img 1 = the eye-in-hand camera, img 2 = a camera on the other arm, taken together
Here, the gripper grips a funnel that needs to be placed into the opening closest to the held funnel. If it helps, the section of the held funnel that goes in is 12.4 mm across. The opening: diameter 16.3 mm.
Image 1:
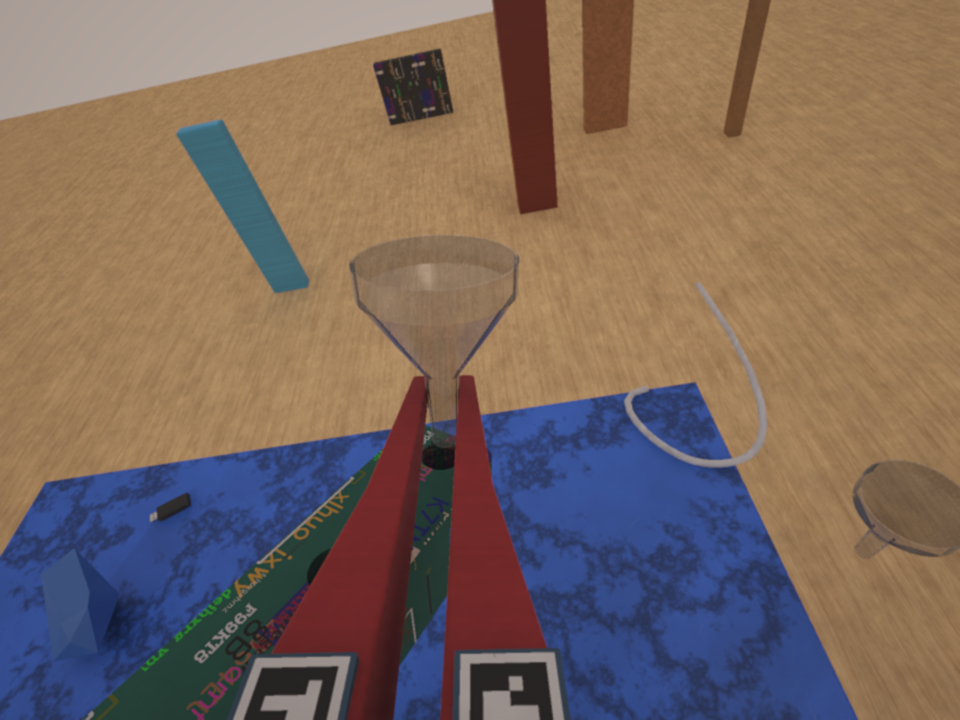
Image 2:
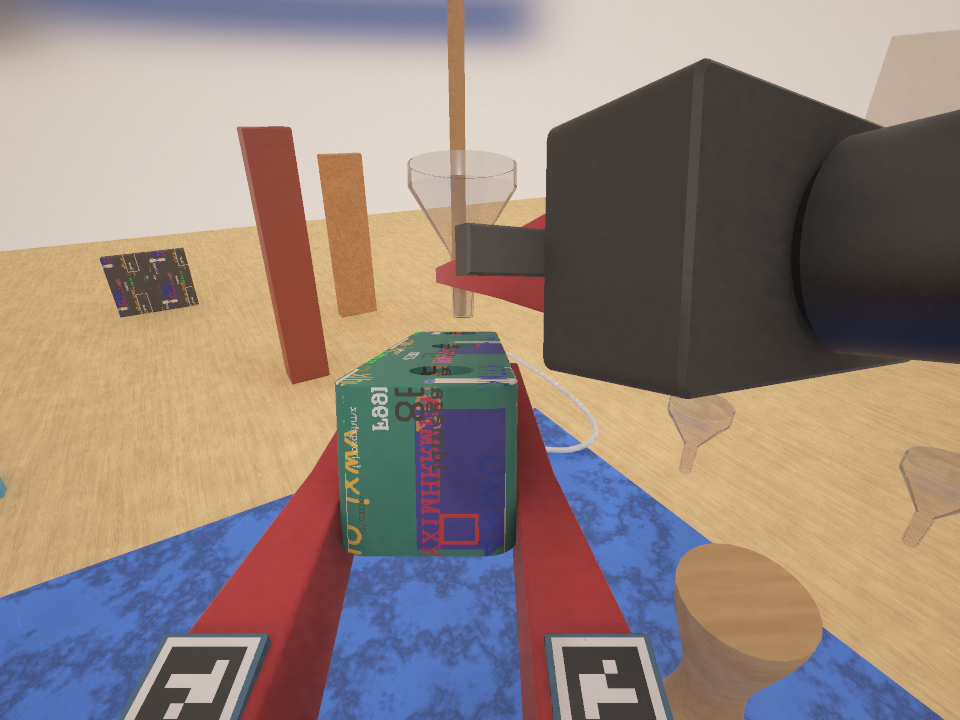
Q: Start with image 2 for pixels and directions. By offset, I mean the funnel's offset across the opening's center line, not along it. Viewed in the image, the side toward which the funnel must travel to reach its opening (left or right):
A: Left

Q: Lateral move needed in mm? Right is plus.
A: -1 mm

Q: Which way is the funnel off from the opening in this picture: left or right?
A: right

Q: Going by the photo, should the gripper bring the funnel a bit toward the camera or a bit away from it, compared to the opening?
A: A bit toward the camera, 1 mm.
